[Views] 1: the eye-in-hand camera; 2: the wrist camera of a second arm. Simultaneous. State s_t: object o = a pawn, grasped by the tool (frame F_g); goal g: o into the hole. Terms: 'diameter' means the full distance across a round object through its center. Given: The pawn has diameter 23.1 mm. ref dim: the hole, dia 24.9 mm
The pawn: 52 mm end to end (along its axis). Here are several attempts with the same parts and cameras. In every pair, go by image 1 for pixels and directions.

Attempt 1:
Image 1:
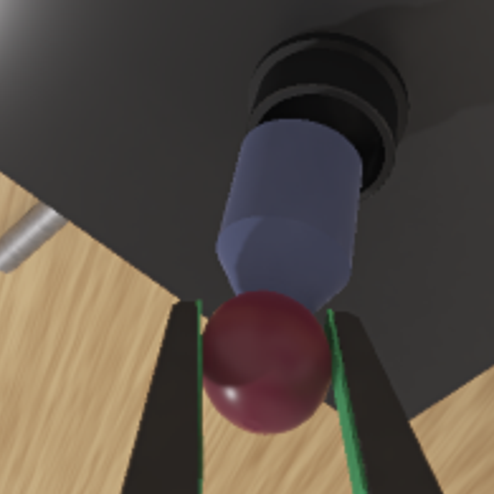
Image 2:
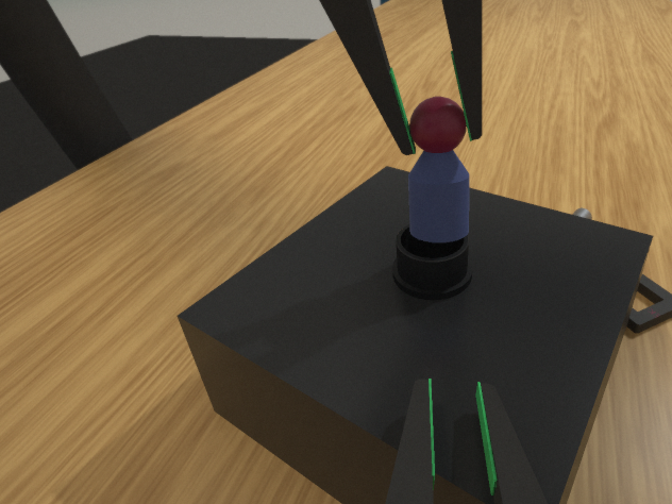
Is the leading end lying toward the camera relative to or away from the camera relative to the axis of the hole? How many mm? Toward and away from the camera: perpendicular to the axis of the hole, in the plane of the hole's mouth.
2 mm away
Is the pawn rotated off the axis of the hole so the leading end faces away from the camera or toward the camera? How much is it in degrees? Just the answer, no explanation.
11.5° toward

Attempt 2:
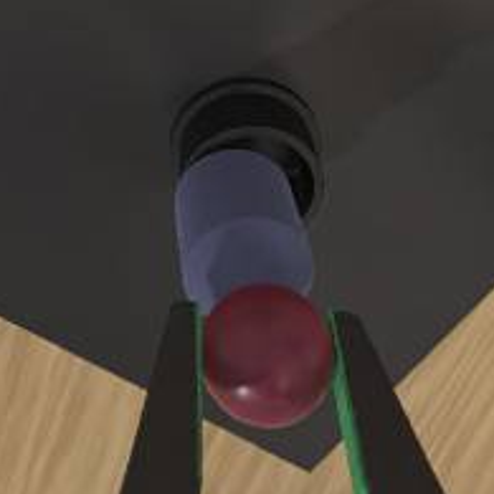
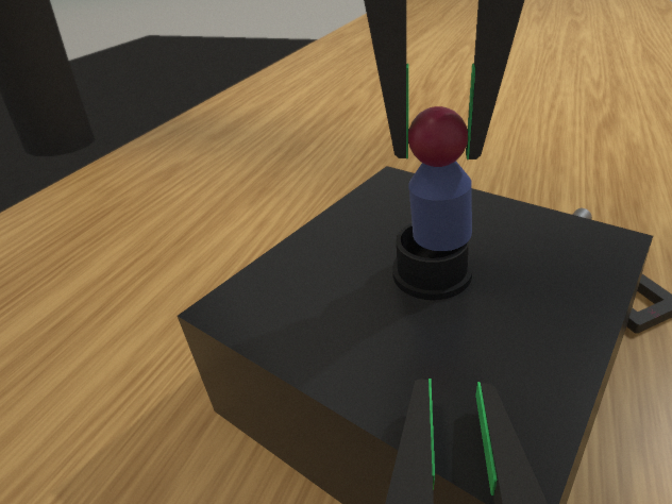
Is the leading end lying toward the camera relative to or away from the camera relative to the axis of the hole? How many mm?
0 mm
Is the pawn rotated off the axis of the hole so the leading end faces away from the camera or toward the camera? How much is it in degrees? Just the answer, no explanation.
1.3° away

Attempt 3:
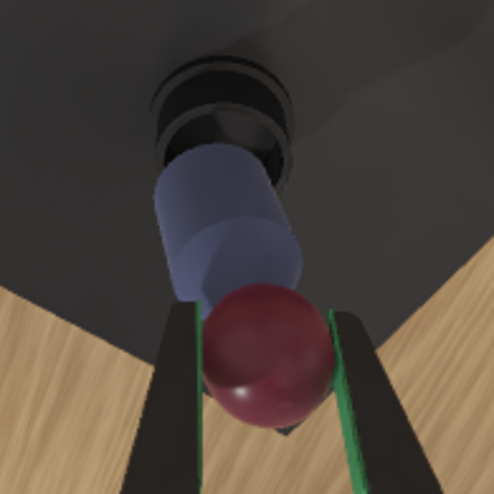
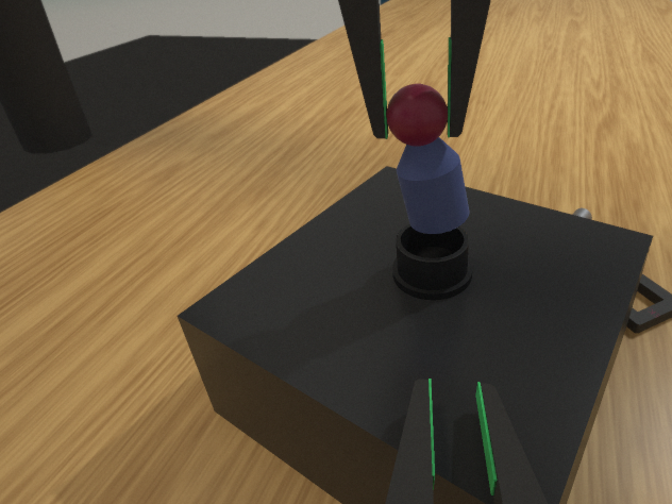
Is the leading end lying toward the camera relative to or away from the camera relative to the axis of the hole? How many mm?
0 mm

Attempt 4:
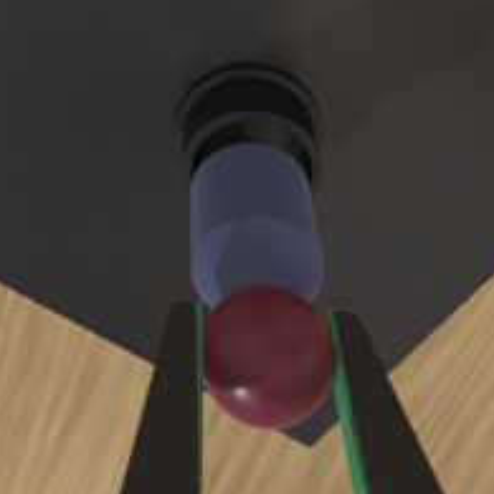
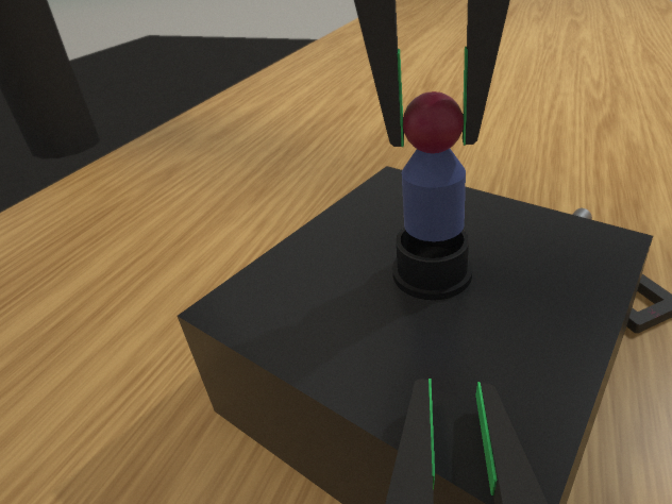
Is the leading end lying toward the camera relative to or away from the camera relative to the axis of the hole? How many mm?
0 mm
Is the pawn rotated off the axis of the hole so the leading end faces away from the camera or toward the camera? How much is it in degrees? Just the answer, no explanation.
0.1° toward

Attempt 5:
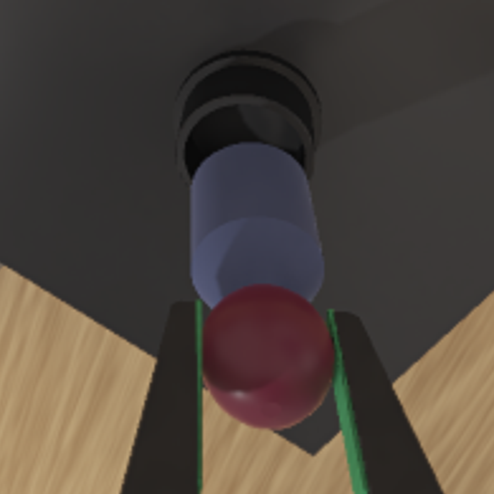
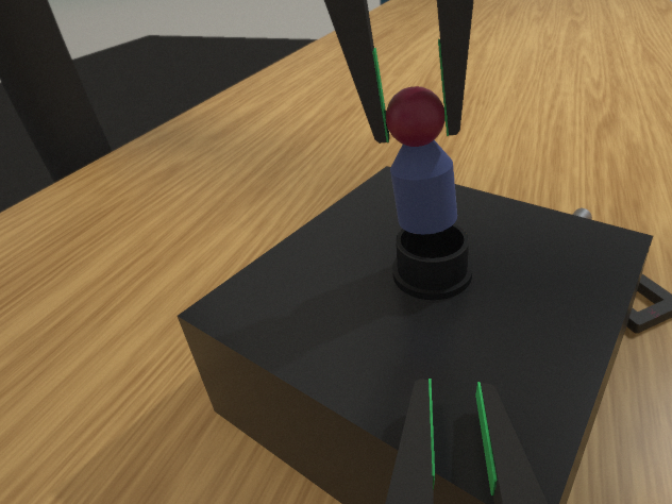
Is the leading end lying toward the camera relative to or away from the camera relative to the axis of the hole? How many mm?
3 mm away
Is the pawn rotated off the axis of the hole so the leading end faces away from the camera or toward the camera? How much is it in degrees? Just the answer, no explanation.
2.0° toward
